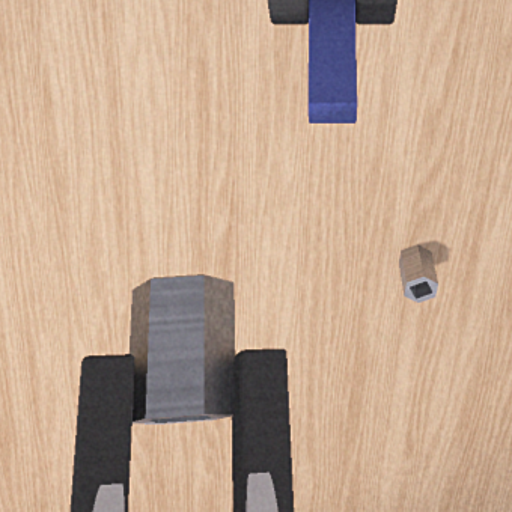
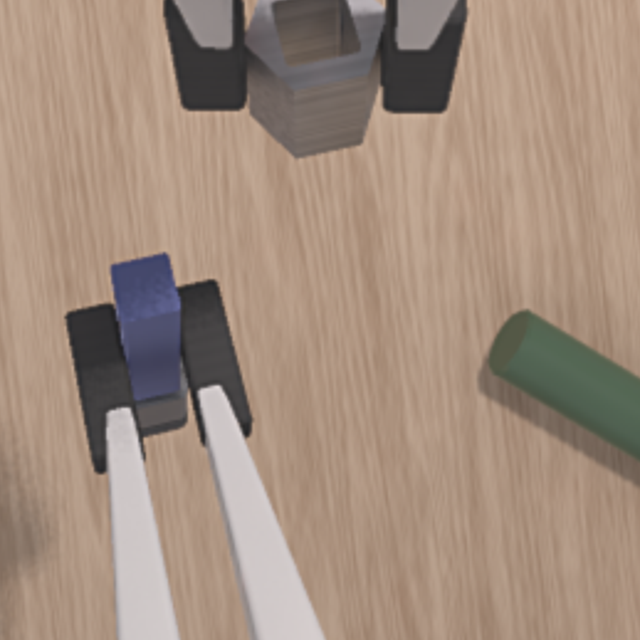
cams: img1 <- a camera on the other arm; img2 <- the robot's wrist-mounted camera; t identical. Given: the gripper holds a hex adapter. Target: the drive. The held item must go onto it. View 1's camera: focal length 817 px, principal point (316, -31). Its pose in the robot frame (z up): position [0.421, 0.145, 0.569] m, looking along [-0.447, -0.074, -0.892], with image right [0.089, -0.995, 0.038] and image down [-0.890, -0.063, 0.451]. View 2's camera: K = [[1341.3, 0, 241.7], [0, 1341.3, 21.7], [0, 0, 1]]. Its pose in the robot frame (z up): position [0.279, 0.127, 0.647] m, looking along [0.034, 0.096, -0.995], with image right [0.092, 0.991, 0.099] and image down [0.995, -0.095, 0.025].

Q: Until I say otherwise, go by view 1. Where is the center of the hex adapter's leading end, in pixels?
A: (183, 284)
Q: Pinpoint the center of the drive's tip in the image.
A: (332, 113)
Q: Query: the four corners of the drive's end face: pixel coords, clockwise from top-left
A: (307, 103), (357, 103), (356, 123), (308, 123)
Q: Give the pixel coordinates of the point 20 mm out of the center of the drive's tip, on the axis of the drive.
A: (332, 215)
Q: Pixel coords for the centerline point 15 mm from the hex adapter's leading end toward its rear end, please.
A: (181, 373)
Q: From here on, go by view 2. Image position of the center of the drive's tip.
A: (144, 287)
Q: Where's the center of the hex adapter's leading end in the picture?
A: (314, 100)
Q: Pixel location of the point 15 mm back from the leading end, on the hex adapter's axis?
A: (315, 52)
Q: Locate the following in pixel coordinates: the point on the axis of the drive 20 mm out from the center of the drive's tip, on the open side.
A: (141, 247)
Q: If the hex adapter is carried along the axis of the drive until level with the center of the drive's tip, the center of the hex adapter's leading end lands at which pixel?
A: (298, 173)
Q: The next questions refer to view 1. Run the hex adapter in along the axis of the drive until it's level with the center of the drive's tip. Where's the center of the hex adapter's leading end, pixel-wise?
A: (197, 139)
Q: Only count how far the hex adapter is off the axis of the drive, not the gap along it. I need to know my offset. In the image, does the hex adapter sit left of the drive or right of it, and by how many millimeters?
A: Left of it, 26.8 mm
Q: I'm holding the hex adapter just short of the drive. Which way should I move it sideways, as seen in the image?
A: Right.
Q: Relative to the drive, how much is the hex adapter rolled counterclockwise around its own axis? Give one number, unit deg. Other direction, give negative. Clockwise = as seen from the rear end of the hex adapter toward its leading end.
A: -2
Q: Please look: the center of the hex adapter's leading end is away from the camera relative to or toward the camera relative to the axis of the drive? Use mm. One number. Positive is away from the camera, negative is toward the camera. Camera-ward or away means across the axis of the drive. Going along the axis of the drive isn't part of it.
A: 15.2
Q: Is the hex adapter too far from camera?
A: Yes
